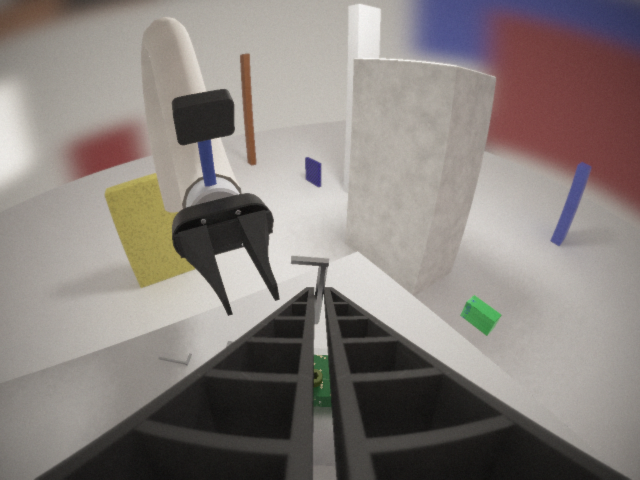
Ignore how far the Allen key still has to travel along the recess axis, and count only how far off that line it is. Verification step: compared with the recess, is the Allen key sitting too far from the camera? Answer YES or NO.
YES

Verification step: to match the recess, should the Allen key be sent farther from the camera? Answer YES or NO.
NO

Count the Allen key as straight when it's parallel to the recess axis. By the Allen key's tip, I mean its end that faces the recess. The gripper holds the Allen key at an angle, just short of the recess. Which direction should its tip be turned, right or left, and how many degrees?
Right, 5.3 degrees

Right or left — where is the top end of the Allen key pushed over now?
It is pushed over to the right.

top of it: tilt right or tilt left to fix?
left
